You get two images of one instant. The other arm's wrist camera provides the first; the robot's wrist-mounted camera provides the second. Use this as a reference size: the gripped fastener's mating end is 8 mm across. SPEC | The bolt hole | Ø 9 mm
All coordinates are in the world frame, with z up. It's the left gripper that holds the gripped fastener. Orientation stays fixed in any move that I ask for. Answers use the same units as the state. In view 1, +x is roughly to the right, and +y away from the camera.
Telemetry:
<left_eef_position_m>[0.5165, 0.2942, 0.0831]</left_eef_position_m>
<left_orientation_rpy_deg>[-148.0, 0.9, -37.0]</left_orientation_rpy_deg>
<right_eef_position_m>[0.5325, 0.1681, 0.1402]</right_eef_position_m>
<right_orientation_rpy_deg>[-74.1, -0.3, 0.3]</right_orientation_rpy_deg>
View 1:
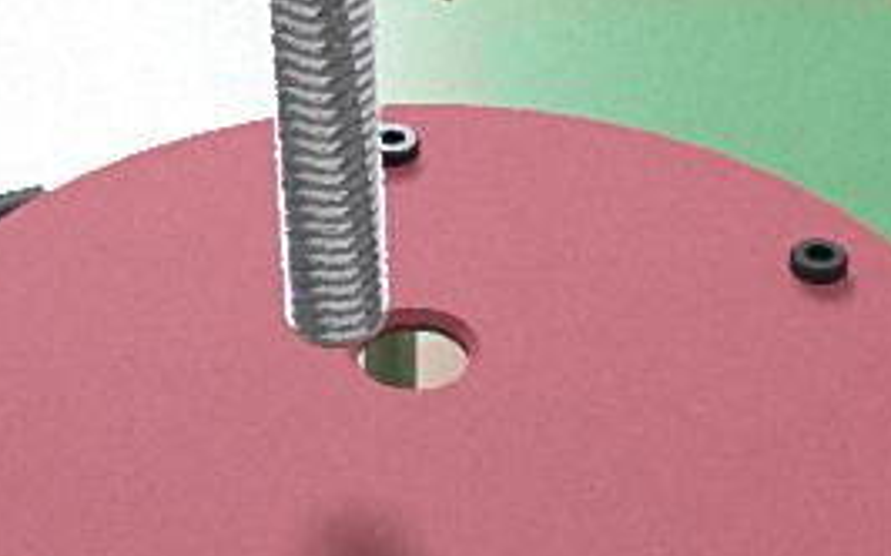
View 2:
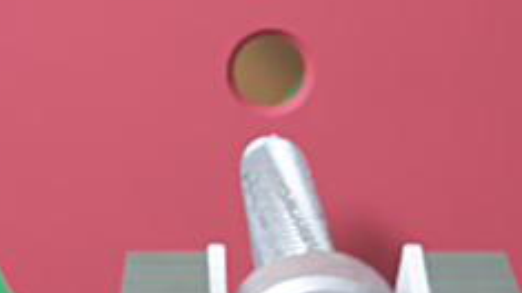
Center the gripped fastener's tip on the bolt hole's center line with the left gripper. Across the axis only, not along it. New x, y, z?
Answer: [0.5225, 0.3021, 0.0831]
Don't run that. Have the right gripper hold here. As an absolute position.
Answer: [0.5325, 0.1681, 0.1402]
